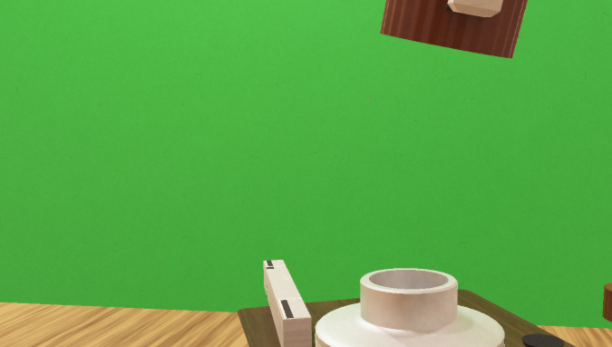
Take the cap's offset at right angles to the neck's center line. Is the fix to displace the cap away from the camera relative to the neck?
Yes

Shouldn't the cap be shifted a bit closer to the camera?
No

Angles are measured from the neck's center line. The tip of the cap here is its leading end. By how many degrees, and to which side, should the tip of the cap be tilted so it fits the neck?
12° to the right

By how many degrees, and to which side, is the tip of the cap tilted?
12° to the left

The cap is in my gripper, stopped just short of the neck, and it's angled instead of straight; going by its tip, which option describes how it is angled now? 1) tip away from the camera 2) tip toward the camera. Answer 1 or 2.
1

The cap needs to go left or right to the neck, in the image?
Left

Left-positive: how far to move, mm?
13 mm

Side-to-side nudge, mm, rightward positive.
-13 mm
